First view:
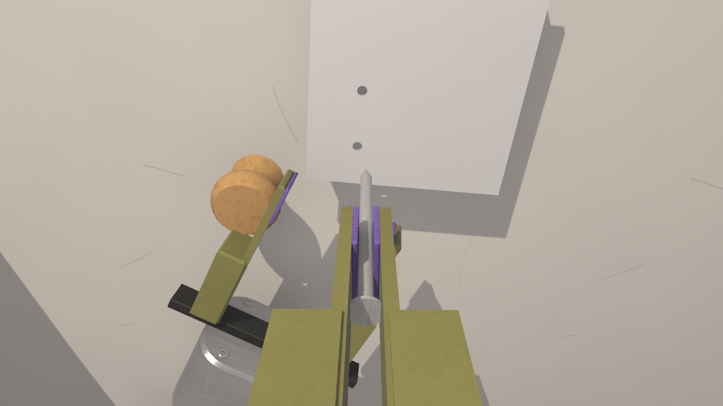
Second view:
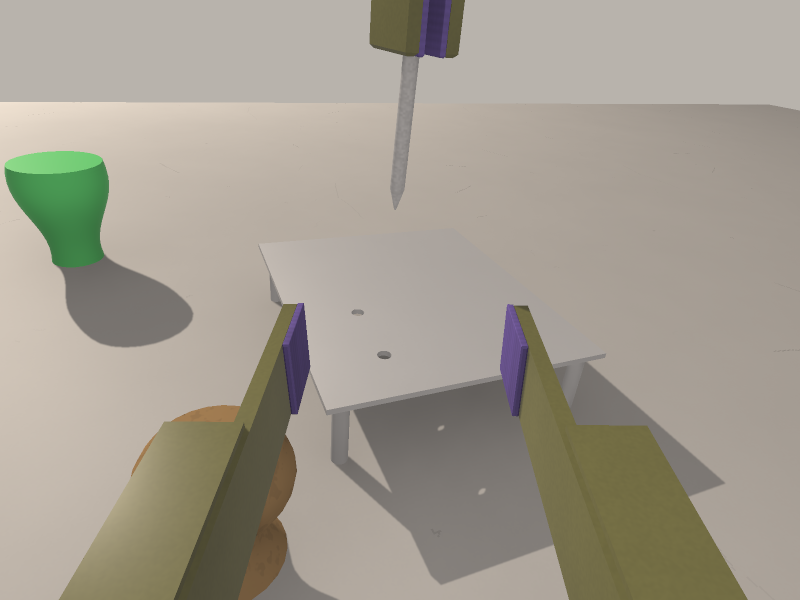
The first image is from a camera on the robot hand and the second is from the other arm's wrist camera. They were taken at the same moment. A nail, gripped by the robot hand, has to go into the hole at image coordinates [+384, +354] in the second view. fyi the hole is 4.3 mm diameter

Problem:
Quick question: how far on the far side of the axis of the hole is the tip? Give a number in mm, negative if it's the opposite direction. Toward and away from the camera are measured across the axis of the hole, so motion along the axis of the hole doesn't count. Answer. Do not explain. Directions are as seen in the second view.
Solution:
8.9
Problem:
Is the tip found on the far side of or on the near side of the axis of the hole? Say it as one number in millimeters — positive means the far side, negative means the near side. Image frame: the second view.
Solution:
8.9
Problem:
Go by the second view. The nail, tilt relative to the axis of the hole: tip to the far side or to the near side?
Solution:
far side
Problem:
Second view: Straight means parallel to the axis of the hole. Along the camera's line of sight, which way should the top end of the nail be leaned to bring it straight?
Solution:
Away from the camera
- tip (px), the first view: (366, 170)
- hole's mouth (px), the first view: (357, 146)
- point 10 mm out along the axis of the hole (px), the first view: (356, 155)
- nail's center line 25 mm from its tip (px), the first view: (365, 207)
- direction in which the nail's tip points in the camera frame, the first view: [0.01, -0.53, 0.85]
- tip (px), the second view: (395, 209)
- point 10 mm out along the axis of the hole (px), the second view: (386, 326)
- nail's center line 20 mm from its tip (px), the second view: (402, 135)
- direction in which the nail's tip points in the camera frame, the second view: [-0.10, 0.84, 0.53]
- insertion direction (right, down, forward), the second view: [-0.08, 0.87, 0.49]
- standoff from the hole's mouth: 42.3 mm
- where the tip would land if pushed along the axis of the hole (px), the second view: (384, 338)
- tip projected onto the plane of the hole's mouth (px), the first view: (366, 129)
